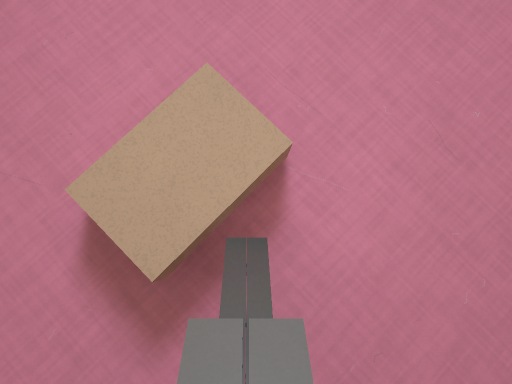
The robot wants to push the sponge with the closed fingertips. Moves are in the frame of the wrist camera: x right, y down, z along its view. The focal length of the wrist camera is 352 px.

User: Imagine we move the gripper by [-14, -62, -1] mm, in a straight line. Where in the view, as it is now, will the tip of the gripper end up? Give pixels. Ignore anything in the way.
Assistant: [218, 131]

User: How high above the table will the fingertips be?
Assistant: 33 mm

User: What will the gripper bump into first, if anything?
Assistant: The sponge
